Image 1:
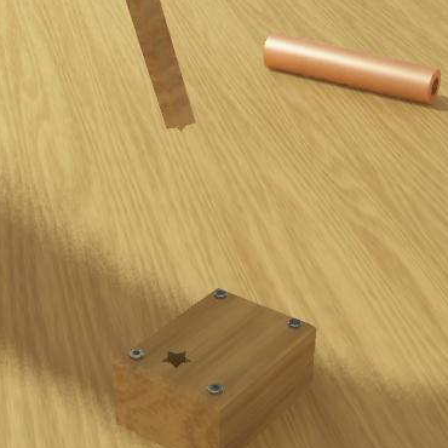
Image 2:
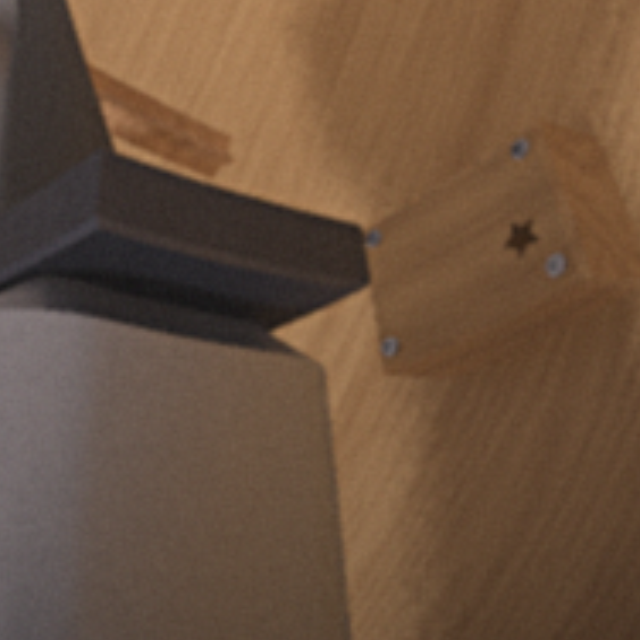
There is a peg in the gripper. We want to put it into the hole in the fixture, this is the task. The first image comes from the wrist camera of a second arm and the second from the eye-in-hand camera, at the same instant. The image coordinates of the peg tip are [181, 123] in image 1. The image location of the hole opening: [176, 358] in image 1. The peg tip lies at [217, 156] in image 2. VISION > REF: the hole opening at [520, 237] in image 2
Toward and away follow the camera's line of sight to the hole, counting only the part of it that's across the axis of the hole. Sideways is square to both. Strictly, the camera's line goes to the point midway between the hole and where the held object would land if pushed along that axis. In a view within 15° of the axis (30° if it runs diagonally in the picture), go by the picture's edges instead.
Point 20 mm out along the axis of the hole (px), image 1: [175, 305]
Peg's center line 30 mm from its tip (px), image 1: [149, 18]
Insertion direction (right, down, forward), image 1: [-0.07, 0.79, 0.61]
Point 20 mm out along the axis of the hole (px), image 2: [459, 226]
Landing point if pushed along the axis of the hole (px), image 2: [514, 231]
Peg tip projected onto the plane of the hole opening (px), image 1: [183, 359]
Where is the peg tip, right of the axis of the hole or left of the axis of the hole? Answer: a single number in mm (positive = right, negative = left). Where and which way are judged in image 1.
+2.3
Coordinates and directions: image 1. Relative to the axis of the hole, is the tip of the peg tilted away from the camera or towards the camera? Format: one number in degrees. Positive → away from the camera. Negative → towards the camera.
+8.2
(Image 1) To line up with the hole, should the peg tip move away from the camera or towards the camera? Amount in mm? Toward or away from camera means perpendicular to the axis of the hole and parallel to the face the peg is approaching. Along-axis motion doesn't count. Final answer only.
Away, 0.5 mm
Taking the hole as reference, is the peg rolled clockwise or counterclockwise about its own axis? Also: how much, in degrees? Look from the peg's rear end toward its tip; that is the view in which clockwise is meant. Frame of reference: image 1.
Counterclockwise, 0.5°
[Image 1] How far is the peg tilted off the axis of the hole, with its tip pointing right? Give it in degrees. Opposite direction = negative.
+14.7
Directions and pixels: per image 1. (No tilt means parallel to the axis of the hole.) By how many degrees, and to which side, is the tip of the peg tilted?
14.7° to the right
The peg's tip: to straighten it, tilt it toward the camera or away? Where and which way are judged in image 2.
Toward, by 16.4°.
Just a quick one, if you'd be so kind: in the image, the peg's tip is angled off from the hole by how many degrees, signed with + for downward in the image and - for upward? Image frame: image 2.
+3.9°
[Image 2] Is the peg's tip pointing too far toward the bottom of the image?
Yes
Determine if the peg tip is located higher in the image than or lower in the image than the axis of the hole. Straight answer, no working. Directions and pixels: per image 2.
Higher
